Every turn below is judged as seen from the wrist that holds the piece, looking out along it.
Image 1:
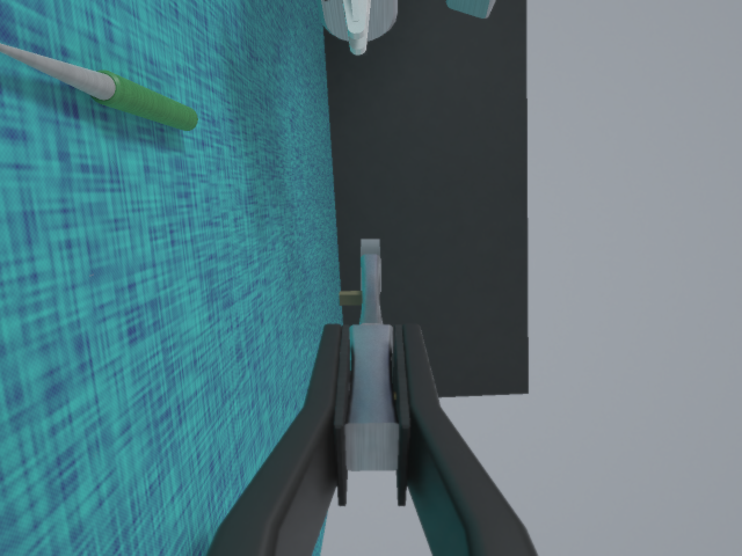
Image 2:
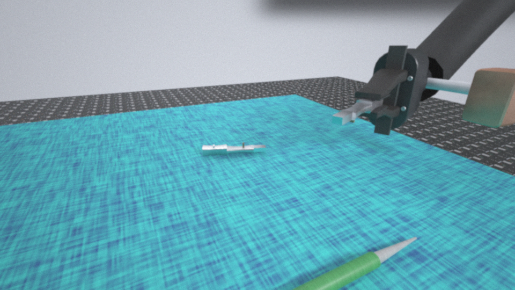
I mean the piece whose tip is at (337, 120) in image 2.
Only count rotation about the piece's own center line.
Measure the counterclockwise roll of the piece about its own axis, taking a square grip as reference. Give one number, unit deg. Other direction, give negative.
0
